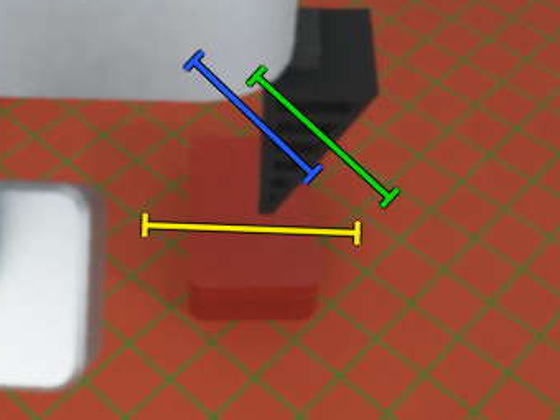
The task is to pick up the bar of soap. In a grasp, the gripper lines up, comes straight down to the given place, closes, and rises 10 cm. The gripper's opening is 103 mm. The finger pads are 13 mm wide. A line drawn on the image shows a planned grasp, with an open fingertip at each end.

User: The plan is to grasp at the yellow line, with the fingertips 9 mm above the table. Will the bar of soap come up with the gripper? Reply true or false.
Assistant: true
